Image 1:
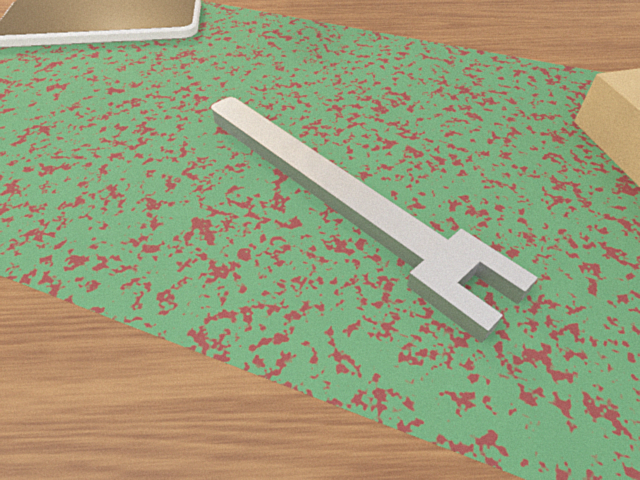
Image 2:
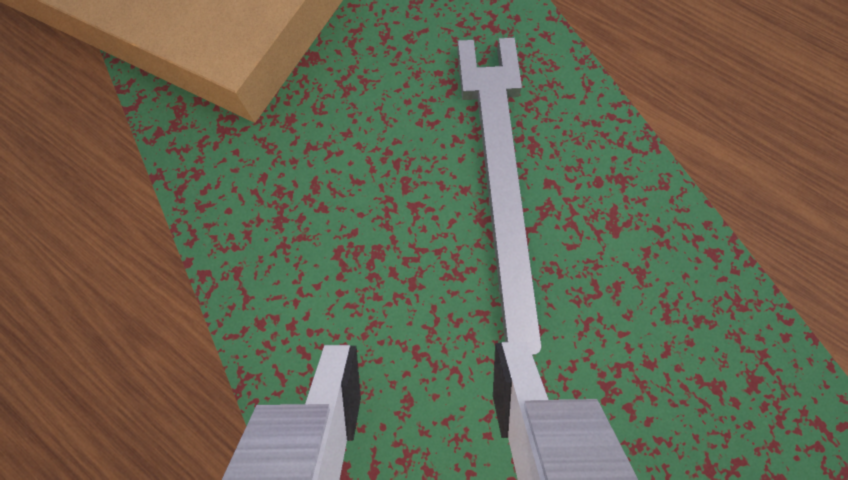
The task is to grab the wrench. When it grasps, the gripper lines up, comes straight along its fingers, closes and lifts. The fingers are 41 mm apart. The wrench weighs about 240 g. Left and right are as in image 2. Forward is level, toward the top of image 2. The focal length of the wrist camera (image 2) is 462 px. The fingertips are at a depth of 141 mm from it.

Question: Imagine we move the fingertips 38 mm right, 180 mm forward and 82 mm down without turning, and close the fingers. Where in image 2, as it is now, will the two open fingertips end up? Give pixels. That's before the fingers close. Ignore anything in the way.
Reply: (455, 61) and (524, 60)

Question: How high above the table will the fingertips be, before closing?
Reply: 13 mm

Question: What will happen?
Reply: It's held firmly, and lifts cleanly.

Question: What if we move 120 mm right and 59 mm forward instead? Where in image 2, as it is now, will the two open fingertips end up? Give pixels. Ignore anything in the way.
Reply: (716, 191) and (836, 189)

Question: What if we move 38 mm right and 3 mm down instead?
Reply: (481, 372) and (613, 369)

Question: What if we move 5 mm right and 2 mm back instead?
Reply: (374, 379) and (509, 376)

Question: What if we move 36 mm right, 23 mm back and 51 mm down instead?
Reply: (465, 437) and (569, 435)

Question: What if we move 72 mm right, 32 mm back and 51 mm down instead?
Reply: (559, 461) and (664, 459)

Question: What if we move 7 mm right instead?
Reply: (381, 370) and (515, 368)

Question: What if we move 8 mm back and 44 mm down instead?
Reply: (373, 398) and (479, 396)
